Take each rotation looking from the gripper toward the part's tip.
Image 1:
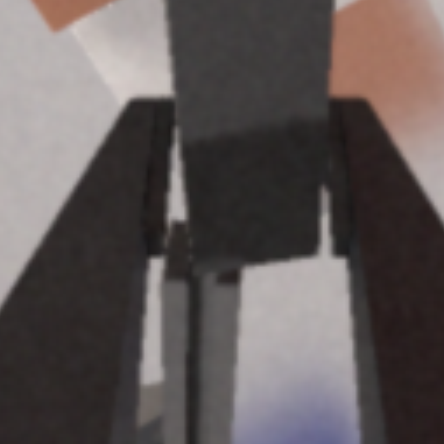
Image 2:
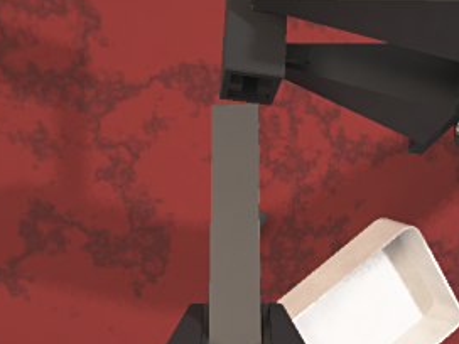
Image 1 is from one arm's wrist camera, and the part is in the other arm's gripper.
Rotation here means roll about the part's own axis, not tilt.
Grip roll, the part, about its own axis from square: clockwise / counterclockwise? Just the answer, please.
counterclockwise
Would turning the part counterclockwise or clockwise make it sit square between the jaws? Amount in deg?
clockwise, 4 degrees
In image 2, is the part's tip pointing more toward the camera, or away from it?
away
